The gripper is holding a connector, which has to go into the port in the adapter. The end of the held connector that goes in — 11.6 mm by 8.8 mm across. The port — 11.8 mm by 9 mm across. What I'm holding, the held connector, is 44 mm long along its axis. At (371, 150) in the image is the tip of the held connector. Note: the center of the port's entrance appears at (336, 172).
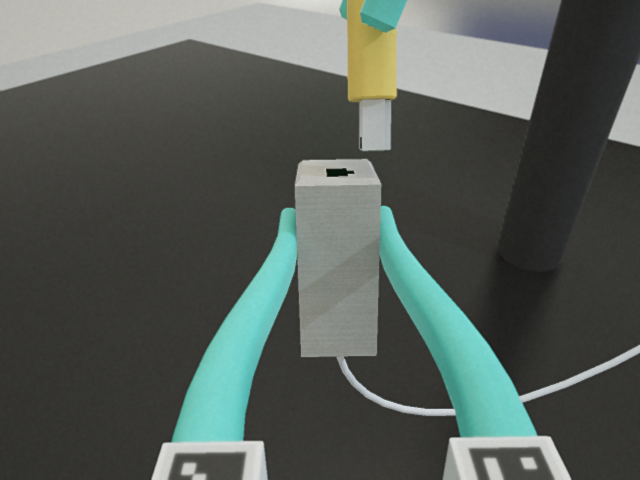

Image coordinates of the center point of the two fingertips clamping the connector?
(362, 24)
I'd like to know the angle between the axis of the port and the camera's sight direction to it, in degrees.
77°
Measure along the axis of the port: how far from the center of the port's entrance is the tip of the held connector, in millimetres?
7.6 mm
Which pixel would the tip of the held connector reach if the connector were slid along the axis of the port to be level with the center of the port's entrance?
(371, 174)
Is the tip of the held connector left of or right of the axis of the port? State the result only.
Right
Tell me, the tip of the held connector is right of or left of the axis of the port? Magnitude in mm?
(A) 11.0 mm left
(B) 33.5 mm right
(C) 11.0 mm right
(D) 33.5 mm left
C
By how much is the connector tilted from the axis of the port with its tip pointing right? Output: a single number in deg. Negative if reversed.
+1
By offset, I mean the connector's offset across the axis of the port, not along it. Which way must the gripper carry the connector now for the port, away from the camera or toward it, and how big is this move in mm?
Away from the camera, 2.1 mm.
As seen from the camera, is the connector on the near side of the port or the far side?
near
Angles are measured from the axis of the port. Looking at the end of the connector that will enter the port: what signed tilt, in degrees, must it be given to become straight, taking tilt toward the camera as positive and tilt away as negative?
-9°
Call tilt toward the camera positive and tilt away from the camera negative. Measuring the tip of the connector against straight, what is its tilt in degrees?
+9°
